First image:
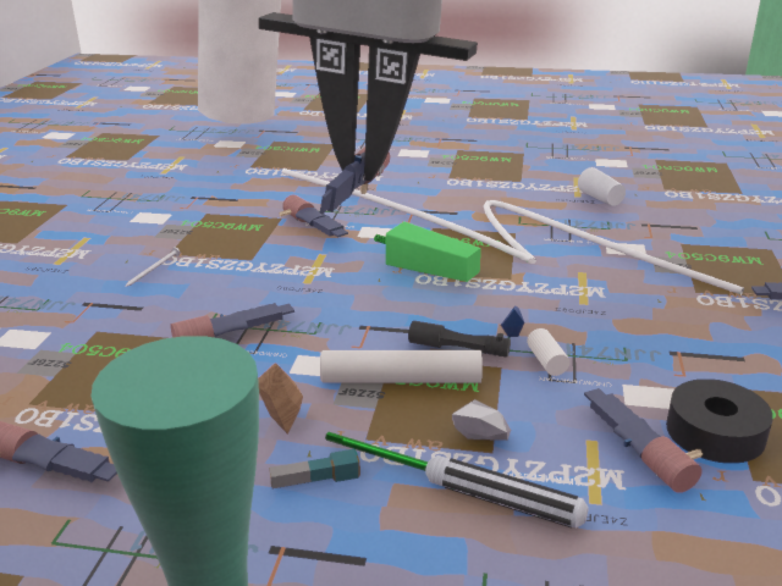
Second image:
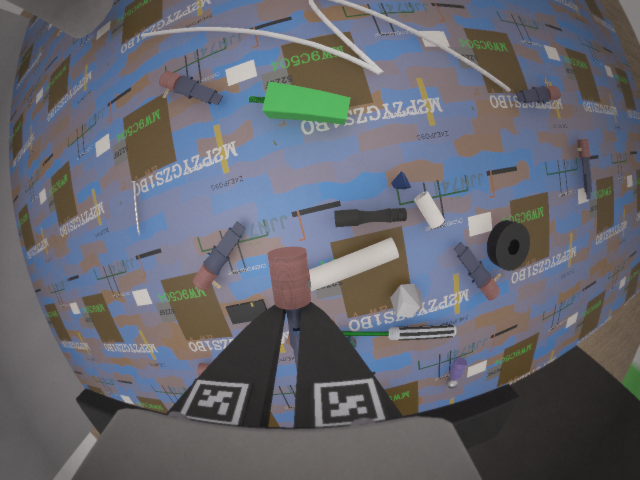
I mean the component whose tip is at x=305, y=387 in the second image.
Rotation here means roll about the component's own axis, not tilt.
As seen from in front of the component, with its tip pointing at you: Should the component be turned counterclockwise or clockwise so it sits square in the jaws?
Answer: Counterclockwise

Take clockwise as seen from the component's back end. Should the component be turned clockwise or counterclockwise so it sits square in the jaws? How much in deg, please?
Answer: Clockwise, 8 deg
